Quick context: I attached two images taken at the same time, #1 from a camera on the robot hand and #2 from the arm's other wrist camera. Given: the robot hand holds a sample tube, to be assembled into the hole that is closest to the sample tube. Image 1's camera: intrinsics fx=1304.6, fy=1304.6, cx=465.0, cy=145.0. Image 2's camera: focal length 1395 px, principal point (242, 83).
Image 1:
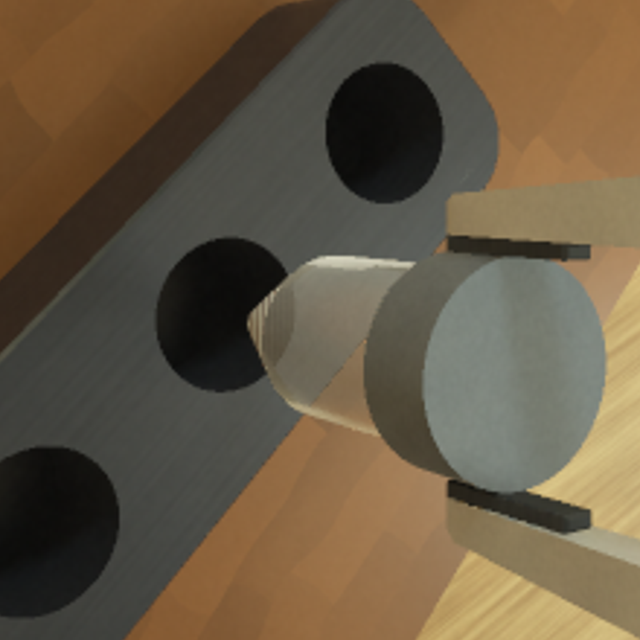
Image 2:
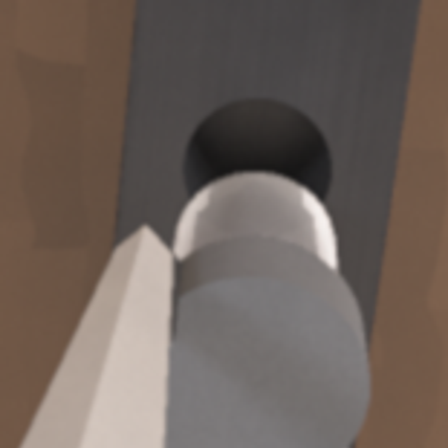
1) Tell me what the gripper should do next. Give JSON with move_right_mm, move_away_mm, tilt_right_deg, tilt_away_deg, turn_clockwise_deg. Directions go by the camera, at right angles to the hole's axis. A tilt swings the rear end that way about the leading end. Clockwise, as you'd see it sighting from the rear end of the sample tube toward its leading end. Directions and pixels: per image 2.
{"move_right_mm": 0.1, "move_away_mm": -0.2, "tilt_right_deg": 0, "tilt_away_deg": 0, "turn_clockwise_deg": 0}
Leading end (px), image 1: (264, 322)
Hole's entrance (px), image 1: (228, 314)
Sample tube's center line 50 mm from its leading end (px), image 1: (478, 364)
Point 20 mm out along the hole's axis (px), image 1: (294, 327)
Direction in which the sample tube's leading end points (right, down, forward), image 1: [-0.60, 0.01, 0.80]
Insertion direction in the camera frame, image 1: [-0.60, 0.01, 0.80]
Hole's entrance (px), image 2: (257, 169)
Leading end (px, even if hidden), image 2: (255, 197)
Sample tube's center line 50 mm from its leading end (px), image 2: (251, 355)
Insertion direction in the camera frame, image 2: [0.02, -0.27, 0.96]
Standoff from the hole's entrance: 1.2 cm
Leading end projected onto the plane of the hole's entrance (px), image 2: (256, 171)
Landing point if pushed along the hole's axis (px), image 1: (226, 315)
